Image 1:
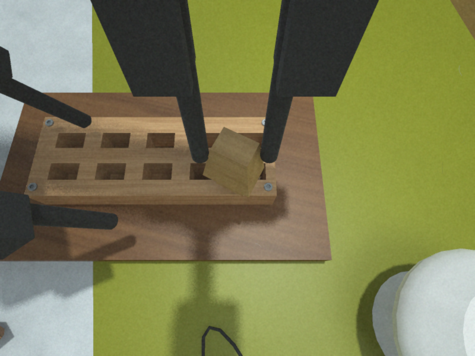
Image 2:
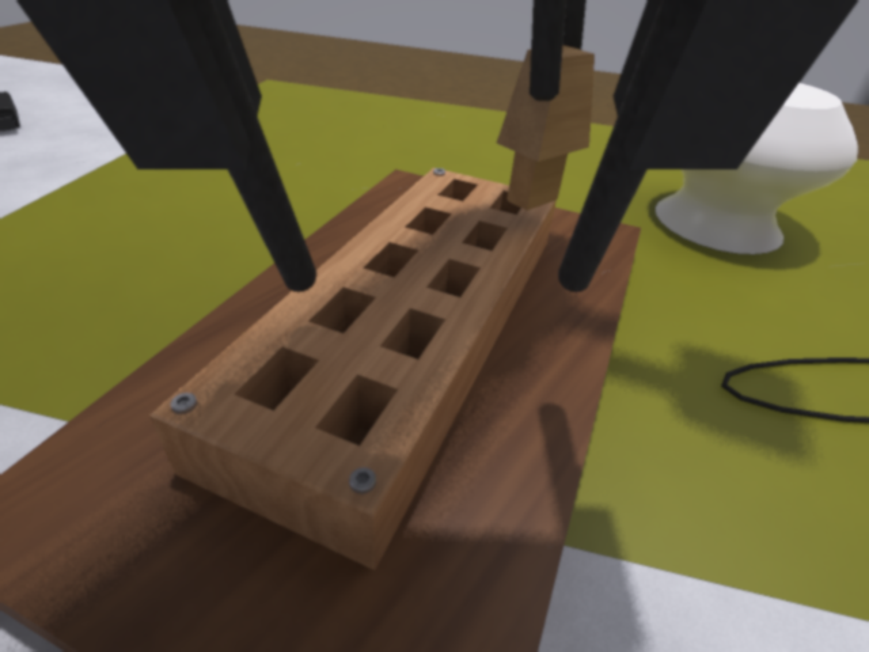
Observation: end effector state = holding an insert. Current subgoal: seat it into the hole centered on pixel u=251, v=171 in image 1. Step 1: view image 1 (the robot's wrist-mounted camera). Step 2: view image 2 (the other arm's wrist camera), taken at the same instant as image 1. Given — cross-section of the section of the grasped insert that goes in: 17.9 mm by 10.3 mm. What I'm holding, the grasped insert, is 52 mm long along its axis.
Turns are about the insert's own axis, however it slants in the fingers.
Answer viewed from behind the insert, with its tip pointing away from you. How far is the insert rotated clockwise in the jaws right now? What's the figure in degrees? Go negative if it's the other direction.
27.0
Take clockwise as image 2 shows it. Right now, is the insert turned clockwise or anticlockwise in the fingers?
clockwise
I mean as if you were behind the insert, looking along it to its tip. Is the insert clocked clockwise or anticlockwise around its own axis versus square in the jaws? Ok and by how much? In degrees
27.0° clockwise
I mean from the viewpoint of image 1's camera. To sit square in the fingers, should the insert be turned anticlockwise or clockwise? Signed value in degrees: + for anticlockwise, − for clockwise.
27.0
